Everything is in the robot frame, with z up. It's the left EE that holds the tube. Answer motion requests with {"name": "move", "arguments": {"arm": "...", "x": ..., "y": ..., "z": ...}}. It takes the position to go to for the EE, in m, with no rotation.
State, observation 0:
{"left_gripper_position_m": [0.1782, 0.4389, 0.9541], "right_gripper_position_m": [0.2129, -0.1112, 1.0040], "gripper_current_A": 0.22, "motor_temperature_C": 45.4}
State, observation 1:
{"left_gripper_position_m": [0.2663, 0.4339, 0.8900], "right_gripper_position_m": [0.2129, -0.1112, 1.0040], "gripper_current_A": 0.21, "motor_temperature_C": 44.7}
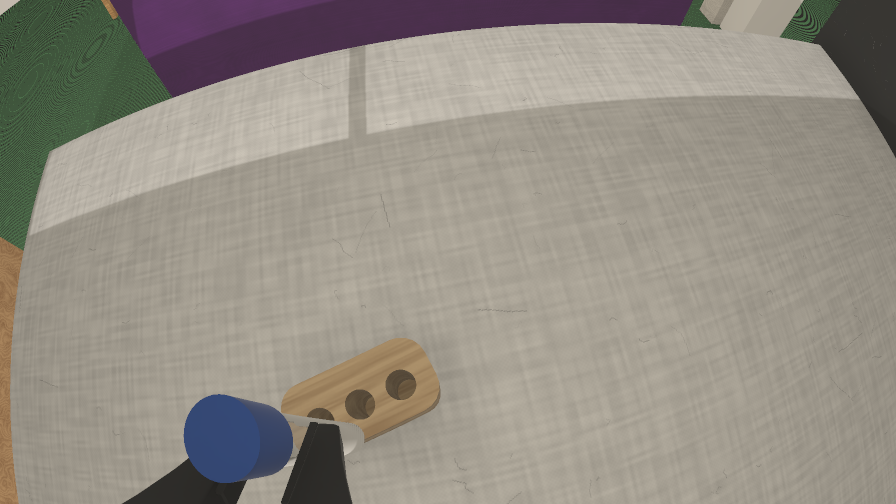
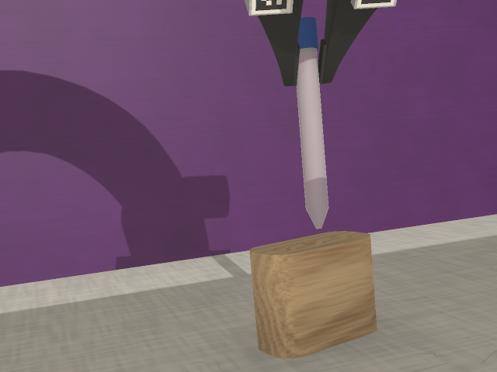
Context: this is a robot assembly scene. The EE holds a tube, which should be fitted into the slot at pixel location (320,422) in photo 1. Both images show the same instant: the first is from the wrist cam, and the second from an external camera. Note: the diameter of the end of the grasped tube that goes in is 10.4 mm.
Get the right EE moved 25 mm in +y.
{"name": "move", "arguments": {"arm": "right", "x": 0.2129, "y": -0.0862, "z": 1.0040}}
